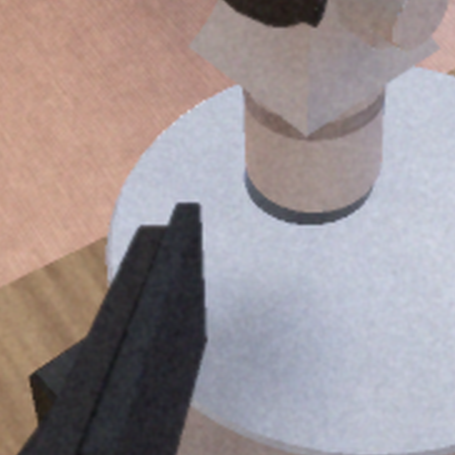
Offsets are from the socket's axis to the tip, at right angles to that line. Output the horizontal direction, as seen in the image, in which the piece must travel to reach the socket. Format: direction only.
left
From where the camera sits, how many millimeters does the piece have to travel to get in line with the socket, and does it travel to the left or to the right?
0.6 mm, to the left
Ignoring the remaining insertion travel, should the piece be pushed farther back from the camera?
Yes.
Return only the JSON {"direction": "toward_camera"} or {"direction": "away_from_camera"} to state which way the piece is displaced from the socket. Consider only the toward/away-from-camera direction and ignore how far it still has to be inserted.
{"direction": "toward_camera"}
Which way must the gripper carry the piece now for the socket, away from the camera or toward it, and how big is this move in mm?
Away from the camera, 17.1 mm.
